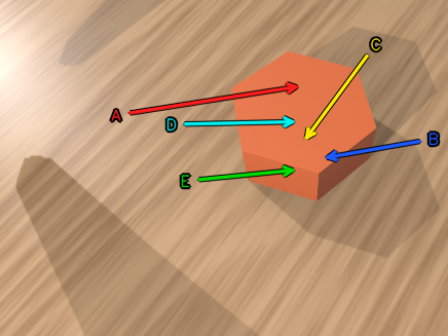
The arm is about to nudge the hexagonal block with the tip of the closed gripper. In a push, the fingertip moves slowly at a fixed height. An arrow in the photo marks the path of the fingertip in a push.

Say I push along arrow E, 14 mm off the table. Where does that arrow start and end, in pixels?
From (199, 179) to (292, 170)

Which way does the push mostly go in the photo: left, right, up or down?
right

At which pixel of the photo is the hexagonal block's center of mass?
(302, 124)

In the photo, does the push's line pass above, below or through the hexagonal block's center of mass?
Below it

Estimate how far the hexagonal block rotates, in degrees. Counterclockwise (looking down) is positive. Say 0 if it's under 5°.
28
